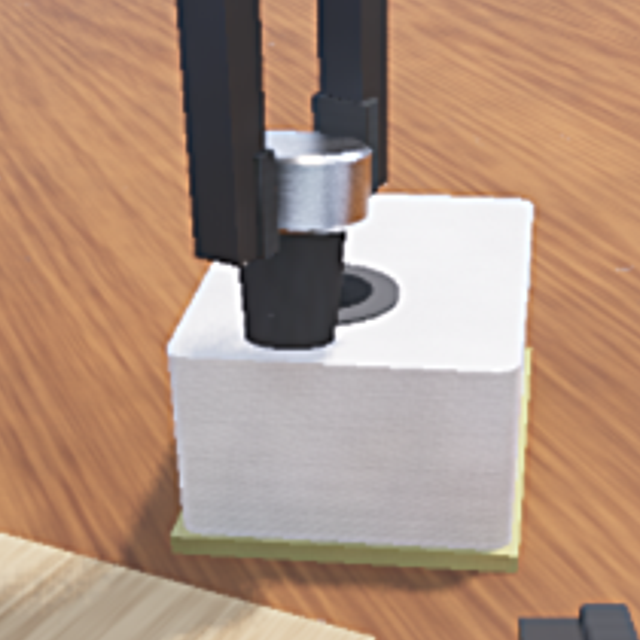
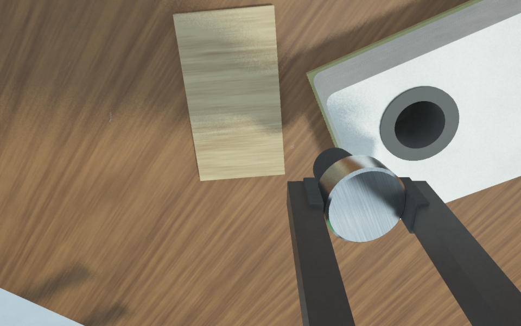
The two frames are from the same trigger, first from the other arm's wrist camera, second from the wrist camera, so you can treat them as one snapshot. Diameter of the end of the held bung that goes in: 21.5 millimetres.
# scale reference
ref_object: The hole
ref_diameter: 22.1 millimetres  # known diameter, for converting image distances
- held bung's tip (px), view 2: (332, 167)
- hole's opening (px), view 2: (419, 125)
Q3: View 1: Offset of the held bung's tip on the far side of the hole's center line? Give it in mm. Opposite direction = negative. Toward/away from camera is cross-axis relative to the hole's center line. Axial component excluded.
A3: -41.1
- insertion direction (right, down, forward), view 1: [0.00, 0.84, 0.54]
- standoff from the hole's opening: 7.6 mm
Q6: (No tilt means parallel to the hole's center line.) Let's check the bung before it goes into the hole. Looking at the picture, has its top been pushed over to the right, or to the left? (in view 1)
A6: Right
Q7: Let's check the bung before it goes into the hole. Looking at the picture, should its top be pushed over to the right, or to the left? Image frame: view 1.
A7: Left
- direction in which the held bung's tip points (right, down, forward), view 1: [-0.04, 0.91, 0.41]
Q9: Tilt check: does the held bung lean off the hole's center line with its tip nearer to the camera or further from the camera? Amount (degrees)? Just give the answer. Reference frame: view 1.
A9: 8° nearer
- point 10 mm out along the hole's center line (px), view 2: (428, 133)
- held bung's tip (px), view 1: (290, 337)
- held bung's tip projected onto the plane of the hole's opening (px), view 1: (291, 372)
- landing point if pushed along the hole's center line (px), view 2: (329, 160)
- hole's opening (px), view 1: (324, 290)
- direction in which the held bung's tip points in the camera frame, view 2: [-0.15, -0.37, 0.92]
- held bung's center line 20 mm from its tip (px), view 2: (349, 186)
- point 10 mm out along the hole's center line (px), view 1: (323, 247)
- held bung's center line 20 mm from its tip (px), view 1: (290, 236)
